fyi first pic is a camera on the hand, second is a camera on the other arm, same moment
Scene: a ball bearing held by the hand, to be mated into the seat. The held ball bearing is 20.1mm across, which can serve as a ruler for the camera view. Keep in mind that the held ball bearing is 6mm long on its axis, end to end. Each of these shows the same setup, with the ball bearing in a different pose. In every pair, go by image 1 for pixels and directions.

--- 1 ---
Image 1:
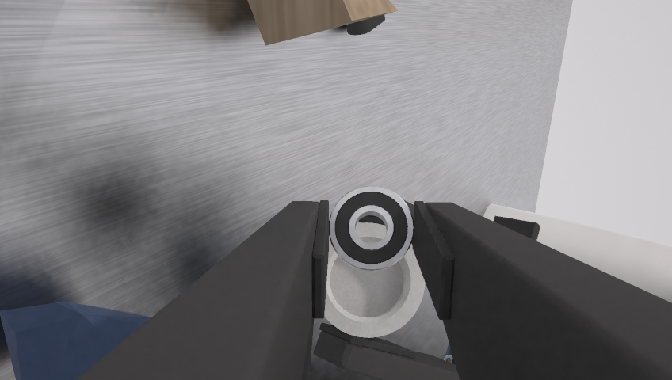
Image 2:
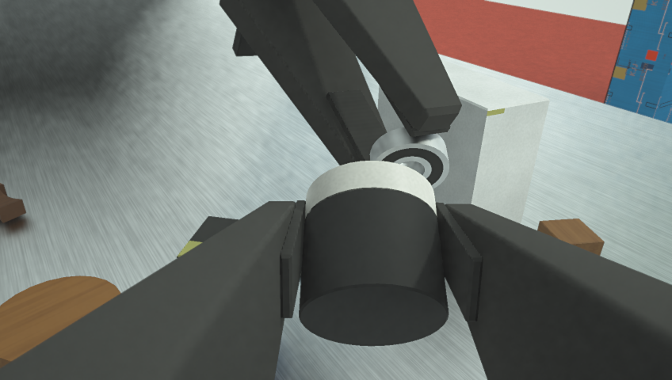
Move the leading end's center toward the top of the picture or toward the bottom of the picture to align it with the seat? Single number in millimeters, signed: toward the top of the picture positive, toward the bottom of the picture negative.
-11.4

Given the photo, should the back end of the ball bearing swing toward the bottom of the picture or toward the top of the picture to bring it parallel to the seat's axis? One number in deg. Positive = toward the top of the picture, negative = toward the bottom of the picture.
0.0

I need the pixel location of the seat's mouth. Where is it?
(367, 279)

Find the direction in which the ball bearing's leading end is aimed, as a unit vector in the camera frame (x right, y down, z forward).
[0.05, 0.18, 0.98]

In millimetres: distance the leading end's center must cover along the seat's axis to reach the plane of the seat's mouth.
12.7 mm

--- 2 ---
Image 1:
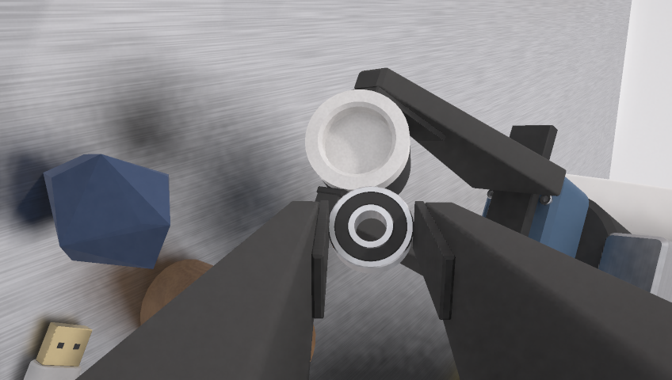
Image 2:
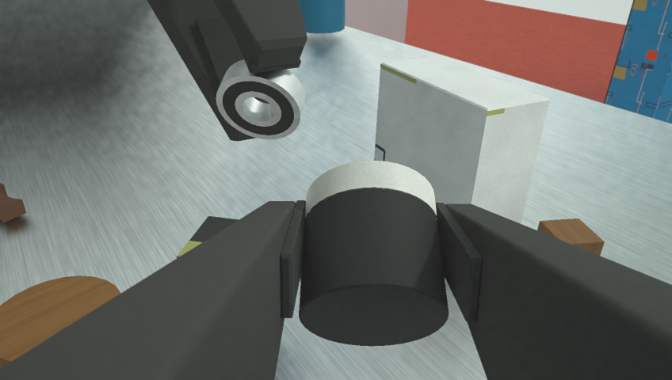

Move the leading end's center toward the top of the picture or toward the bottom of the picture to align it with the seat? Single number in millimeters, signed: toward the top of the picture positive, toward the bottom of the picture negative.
29.7

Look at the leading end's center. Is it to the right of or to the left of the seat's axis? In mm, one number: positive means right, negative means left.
5.2

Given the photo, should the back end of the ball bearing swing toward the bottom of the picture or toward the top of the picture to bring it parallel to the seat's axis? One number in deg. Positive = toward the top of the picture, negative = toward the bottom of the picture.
-8.1

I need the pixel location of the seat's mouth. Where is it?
(356, 138)

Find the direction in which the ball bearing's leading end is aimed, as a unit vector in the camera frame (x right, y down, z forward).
[0.11, 0.34, 0.93]

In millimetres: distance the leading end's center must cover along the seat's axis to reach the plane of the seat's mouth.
15.7 mm
